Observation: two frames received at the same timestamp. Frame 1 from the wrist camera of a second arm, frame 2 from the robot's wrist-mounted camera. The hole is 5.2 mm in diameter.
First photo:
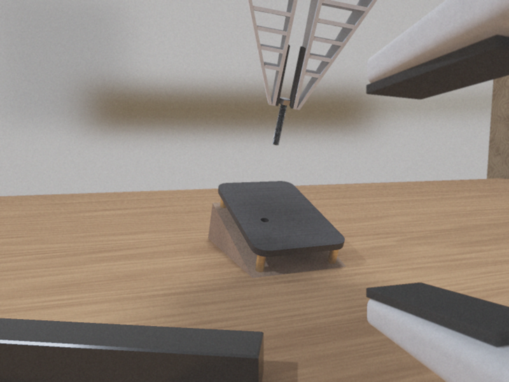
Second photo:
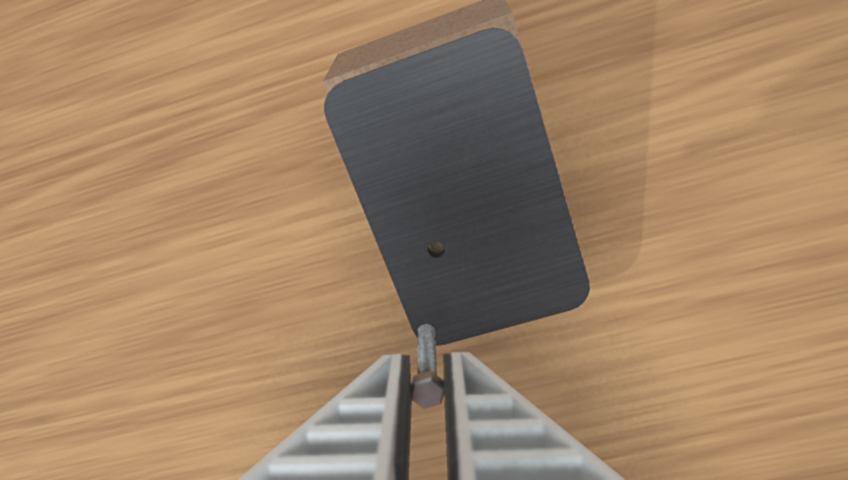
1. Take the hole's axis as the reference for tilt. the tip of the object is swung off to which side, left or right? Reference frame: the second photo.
left

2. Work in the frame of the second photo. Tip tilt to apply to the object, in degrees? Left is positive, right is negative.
-4°

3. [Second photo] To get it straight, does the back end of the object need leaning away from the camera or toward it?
Away from the camera

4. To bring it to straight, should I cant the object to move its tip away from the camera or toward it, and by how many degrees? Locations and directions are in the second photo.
Tip toward the camera, 3°

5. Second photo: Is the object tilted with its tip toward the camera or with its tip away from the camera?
It's tilted 3° with its tip away from the camera.
